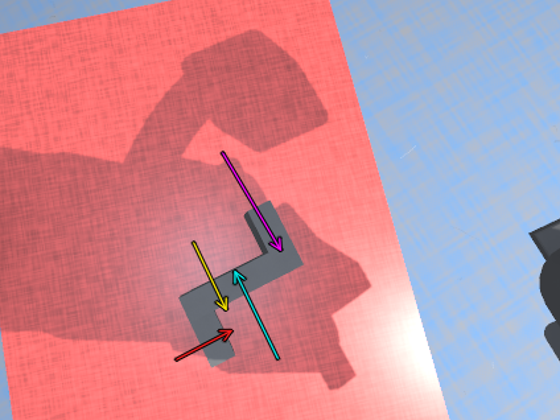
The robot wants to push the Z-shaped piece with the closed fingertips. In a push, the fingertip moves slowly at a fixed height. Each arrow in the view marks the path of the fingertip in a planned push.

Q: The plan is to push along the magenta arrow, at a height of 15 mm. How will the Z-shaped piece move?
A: It slides, and turns clockwise by about 35° (seen from above).
